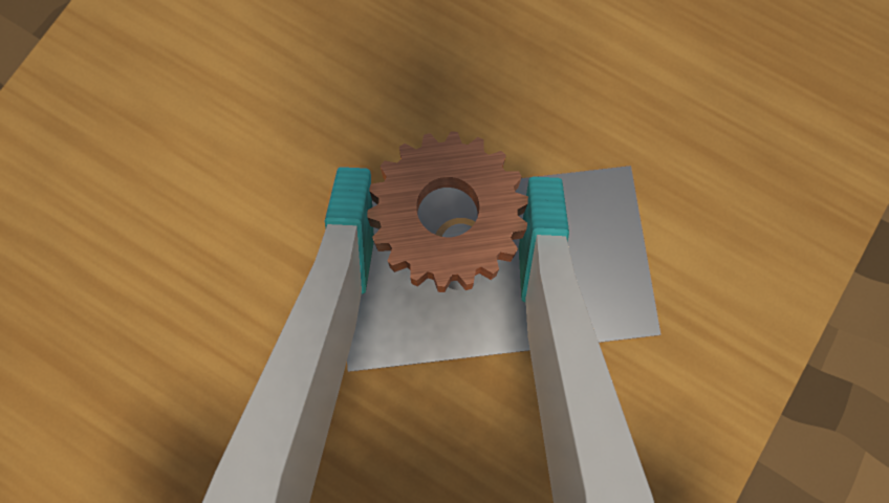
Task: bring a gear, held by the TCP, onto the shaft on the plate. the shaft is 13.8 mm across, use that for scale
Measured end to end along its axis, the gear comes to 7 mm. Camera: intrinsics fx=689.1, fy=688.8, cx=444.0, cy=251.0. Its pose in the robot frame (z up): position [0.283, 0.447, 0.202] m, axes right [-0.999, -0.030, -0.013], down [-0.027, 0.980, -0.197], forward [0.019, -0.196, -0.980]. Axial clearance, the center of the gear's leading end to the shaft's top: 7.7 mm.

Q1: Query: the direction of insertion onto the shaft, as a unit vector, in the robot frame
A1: [0.00, 0.00, -1.00]

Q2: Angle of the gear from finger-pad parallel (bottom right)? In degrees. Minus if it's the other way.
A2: 0

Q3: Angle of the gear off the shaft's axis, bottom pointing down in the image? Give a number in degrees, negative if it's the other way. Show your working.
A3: Bottom at (447, 216)
10 mm back along its center line: (448, 203)
If it were straight, that would be at (447, 204)
The difference has a component of 1.9 px up in the image
At about 4.38 px/mm, that's 1.9 / 4.38 = 0.4 mm
Its top leans asin(0.4 / 10) = 2° that way, so its bottom points down in the image
Answer: 2

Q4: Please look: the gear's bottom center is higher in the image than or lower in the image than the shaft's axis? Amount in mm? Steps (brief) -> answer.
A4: Bottom at (447, 216), shaft at (461, 243)
Gap along the axis ≈ 7.7 mm
Pushed straight on, it lands at (447, 223)
Its miss has a component of 19.2 px up in the image
Scale that way ≈ 3.98 px/mm
Offset = 19.2 / 3.98 = 4.8 mm
Answer: Higher, 4.8 mm

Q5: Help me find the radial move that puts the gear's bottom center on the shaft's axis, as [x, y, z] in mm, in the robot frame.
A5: [-3.3, 4.7, 0.0]

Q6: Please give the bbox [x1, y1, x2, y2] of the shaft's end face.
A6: [441, 223, 480, 262]

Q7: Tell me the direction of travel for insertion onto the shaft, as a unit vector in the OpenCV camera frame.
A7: [0.01, 0.20, 0.98]

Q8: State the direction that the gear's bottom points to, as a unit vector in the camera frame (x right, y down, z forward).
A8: [-0.01, 0.24, 0.97]

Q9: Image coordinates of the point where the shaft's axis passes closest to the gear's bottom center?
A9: (461, 236)

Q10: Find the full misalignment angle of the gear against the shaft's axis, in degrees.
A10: 3 degrees
